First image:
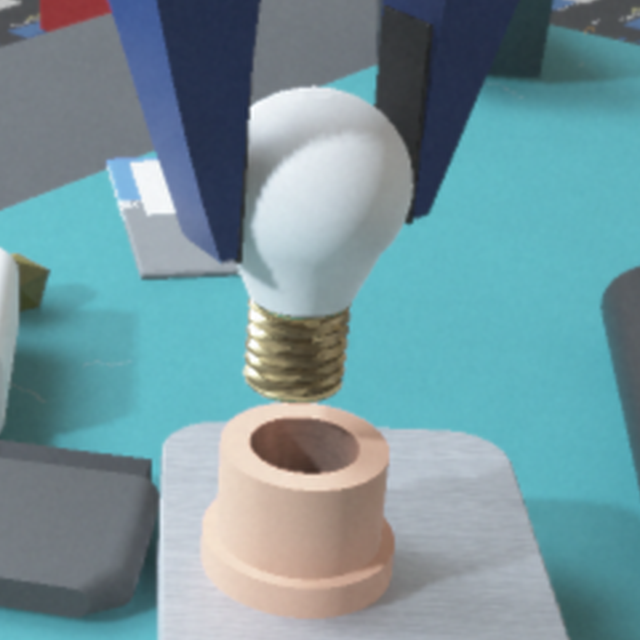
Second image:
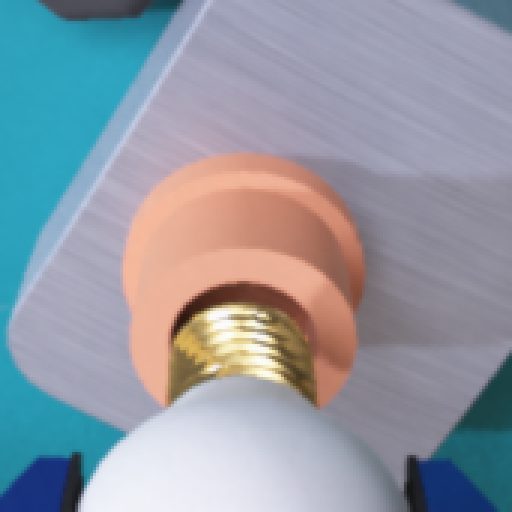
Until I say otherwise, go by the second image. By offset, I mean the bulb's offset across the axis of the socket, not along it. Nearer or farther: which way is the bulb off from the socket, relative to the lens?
Nearer
